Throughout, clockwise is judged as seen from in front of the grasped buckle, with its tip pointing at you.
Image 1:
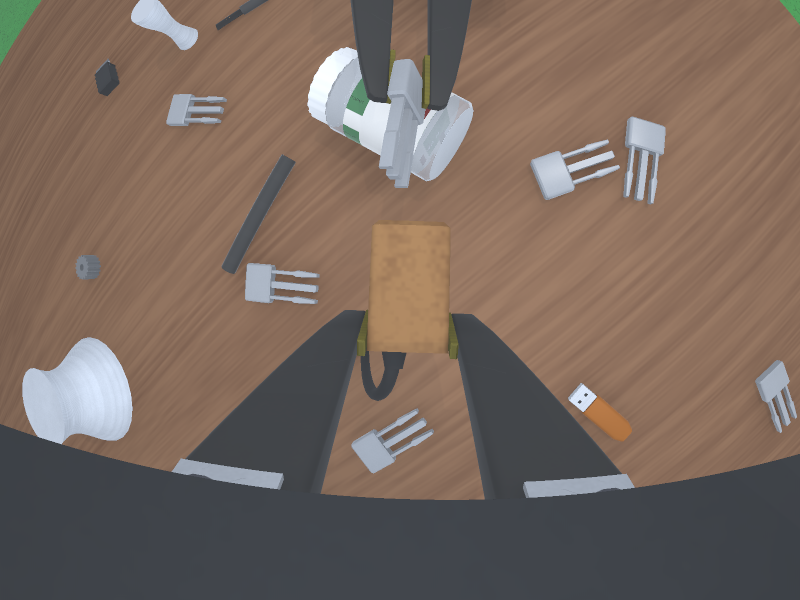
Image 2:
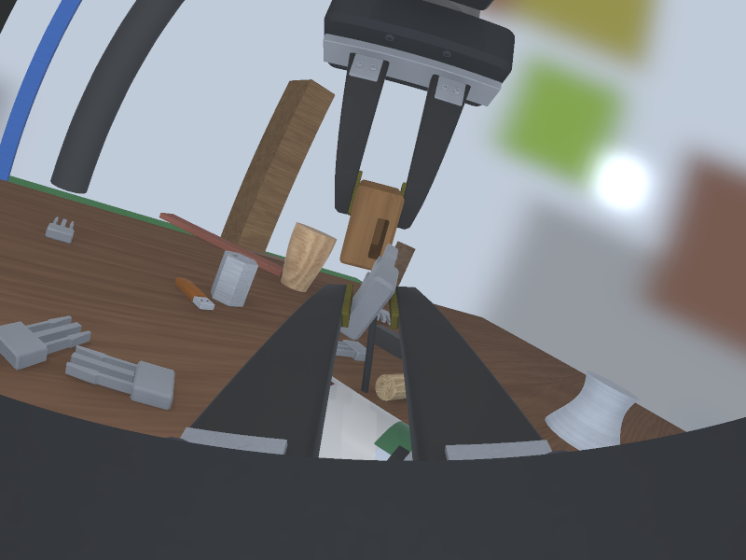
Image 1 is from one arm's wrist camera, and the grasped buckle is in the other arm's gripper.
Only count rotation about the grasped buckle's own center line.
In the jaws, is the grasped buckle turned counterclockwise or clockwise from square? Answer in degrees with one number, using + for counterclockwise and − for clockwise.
32
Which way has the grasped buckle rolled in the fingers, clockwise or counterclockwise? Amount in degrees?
Counterclockwise, 32 degrees
